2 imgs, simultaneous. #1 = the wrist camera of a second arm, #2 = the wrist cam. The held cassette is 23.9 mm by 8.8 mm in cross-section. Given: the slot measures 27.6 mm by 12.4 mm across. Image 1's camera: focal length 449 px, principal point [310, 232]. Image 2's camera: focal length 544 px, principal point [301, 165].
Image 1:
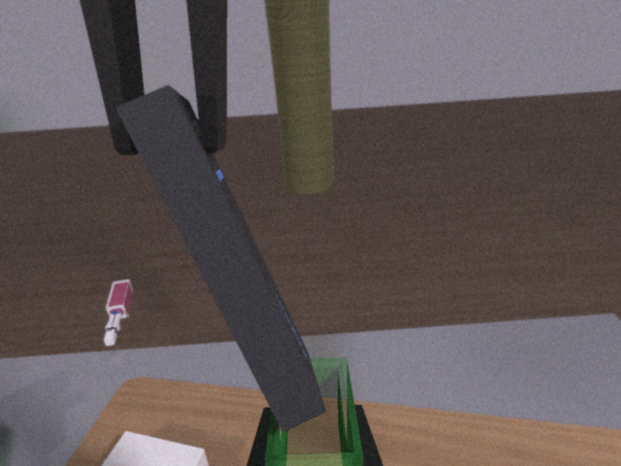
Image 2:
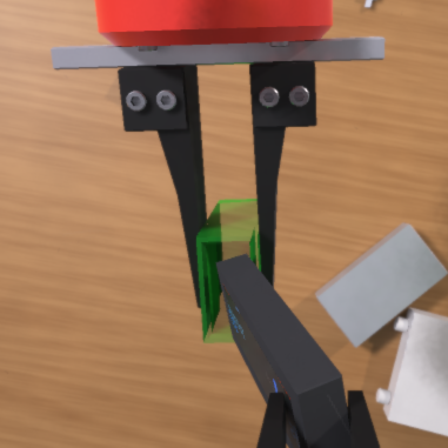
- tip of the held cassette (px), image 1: [297, 388]
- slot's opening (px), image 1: [312, 400]
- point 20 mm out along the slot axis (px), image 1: [310, 313]
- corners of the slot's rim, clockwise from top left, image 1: [285, 364], [337, 363], [348, 448], [279, 450]
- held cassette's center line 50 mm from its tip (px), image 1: [188, 167]
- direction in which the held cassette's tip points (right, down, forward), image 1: [0.39, 0.89, 0.23]
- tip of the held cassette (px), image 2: [239, 296]
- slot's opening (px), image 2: [229, 290]
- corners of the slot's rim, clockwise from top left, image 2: [205, 245], [249, 244], [253, 334], [211, 335]
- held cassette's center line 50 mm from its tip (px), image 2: [304, 400]
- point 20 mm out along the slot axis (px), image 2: [218, 323]
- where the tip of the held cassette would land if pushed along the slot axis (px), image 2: [240, 292]
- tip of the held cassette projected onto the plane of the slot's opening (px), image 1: [298, 399]
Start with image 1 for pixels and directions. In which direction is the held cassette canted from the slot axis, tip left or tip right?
right
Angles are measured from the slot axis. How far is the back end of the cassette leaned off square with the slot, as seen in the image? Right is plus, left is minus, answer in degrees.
-21.6°
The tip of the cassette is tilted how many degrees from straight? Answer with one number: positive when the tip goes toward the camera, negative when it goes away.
+2.3°
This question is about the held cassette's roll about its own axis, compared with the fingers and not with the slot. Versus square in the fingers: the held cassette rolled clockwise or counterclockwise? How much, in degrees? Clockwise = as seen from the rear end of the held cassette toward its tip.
counterclockwise, 7.8°
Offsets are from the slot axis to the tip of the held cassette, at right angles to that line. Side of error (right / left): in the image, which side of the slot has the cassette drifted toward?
Left
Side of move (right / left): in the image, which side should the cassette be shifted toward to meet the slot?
Right
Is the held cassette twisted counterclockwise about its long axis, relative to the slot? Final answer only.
yes
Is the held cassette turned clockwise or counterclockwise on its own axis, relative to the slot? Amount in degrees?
counterclockwise, 8.4°
